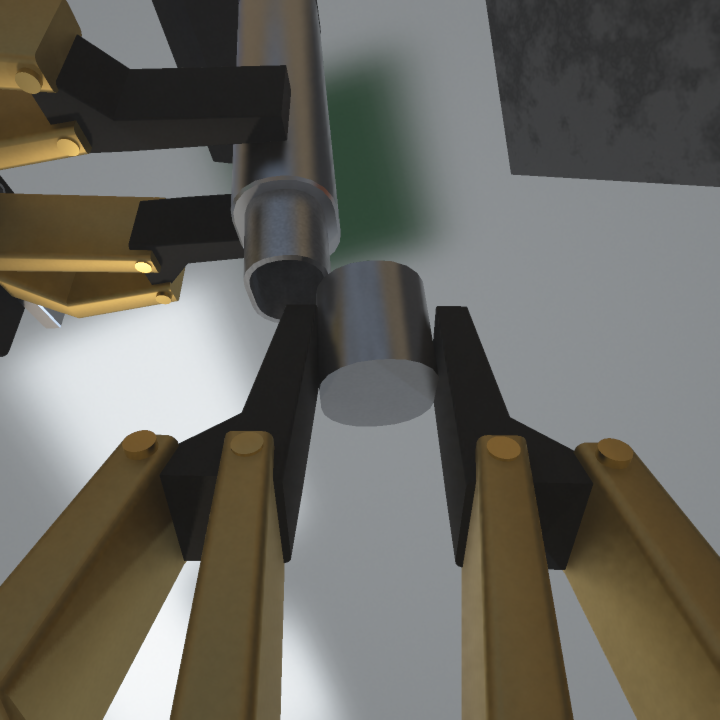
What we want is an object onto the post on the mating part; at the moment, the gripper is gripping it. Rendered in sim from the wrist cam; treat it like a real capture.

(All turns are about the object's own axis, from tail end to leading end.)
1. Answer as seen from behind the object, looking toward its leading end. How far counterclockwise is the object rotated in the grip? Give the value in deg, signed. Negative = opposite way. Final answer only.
-1
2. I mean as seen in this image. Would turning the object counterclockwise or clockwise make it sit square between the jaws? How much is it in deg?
counterclockwise, 1 degree
